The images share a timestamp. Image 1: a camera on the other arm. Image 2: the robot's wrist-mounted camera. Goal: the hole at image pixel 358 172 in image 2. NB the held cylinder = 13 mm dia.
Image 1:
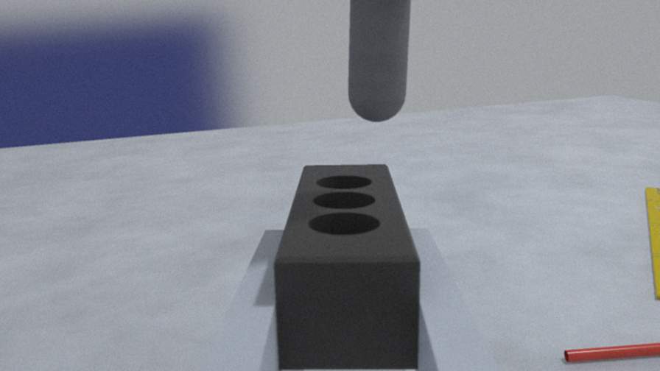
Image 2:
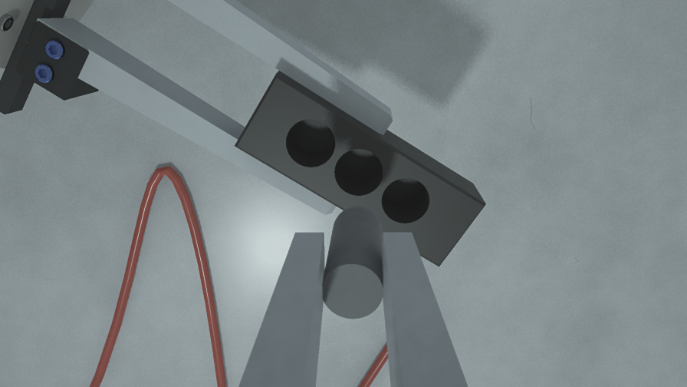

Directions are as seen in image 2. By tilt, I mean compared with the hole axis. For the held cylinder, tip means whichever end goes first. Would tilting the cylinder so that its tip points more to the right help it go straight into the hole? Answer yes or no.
no
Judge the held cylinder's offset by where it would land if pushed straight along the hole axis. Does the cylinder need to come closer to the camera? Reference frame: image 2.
Yes.
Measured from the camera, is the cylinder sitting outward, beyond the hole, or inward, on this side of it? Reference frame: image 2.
Outward
